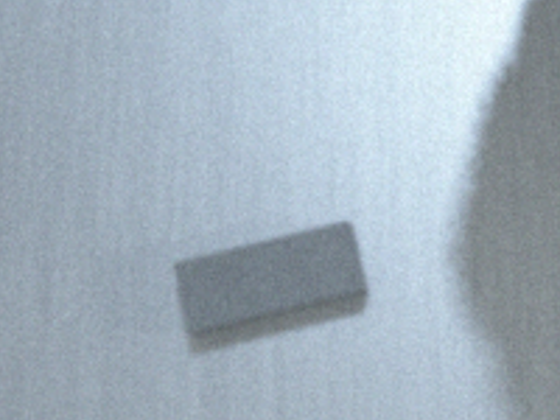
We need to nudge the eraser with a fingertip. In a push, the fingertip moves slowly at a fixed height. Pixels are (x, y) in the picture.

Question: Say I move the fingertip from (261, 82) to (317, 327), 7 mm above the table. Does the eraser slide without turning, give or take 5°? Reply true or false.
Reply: false
